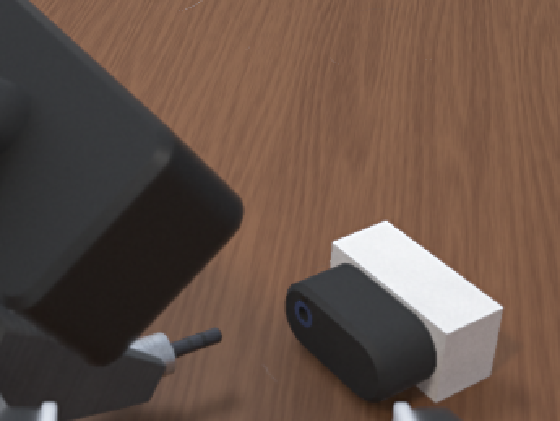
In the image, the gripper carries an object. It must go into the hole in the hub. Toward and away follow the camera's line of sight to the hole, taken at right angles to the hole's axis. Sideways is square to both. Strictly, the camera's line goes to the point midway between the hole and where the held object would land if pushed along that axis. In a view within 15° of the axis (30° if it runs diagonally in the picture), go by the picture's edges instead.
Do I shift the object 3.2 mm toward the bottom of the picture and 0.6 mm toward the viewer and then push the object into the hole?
No. Tilt the object's tail end 3° toward the bottom of the picture, pivoting on its tip. Then make that move, and slide it straight in.
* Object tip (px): (219, 334)
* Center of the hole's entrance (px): (303, 314)
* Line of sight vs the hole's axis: 60°
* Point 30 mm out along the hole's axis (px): (195, 360)
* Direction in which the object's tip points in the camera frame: [0.88, -0.22, 0.42]
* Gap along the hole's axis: 21.8 mm
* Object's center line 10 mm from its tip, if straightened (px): (181, 349)
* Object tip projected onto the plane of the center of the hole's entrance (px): (296, 301)
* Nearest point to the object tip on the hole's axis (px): (226, 347)
